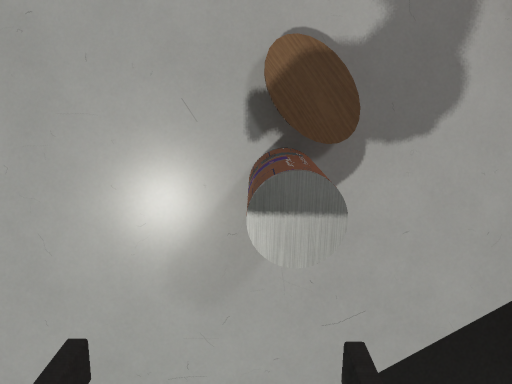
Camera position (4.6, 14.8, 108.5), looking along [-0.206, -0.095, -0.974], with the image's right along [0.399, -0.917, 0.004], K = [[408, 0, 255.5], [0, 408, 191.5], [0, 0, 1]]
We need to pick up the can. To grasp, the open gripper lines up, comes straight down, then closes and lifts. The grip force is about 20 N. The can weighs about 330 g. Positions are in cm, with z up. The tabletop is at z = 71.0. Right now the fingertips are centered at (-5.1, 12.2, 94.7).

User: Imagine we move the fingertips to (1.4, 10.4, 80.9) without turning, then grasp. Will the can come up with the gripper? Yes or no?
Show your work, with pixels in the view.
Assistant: Open fingertips: (222, 165) and (364, 167)
Their height above the table: 9.9 cm
Way in: clear.
The fingers overlap it by 2.3 cm from their tips.
They only catch its edge, so the first finger pushes it aside.
Answer: No

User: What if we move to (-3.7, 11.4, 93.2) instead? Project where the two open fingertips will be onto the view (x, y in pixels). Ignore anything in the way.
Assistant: (131, 317) and (364, 320)
